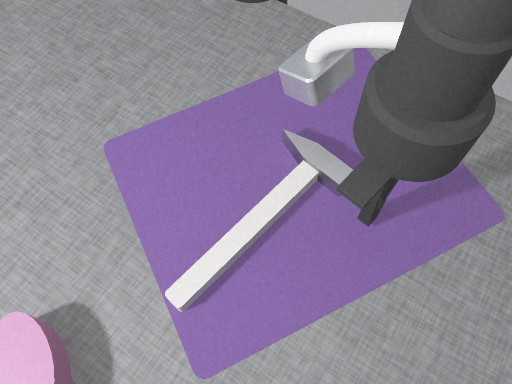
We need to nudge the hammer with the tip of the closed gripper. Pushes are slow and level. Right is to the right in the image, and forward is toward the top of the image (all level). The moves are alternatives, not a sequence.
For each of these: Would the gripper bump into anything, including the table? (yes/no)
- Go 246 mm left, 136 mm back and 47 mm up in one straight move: no
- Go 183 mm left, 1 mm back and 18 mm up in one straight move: yes
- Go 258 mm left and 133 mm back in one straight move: yes
